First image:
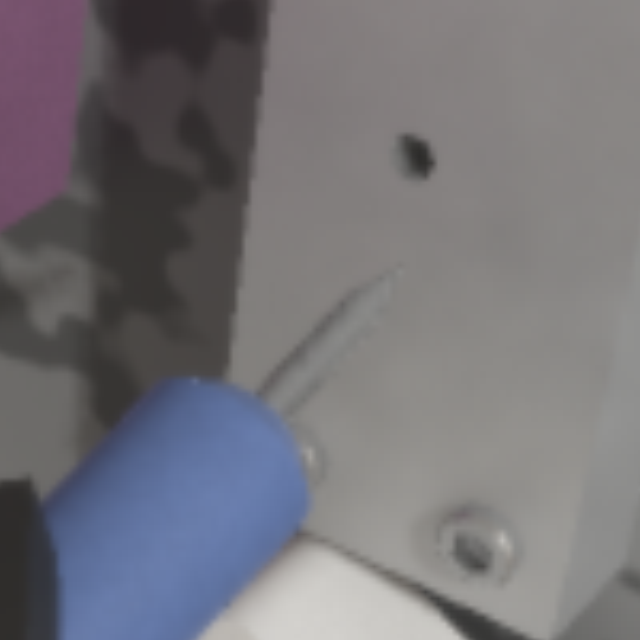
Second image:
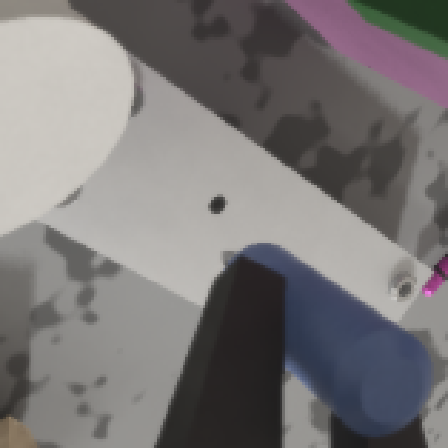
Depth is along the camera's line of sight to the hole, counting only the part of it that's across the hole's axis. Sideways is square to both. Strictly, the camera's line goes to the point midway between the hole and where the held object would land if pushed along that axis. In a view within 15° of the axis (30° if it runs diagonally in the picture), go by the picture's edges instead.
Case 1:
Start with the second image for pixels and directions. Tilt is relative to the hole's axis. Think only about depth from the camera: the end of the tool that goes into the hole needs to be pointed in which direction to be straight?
Toward the camera

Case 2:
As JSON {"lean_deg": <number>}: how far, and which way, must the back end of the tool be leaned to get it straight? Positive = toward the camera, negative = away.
{"lean_deg": -18.7}

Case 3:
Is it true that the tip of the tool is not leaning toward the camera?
Yes

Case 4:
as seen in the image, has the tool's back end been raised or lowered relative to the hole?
it's been raised.

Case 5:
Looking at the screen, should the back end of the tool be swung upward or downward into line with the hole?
downward

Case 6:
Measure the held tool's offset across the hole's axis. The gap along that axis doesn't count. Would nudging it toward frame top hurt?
No

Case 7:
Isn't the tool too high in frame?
No

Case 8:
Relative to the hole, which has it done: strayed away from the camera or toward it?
toward

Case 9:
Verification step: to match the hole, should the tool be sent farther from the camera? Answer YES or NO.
YES
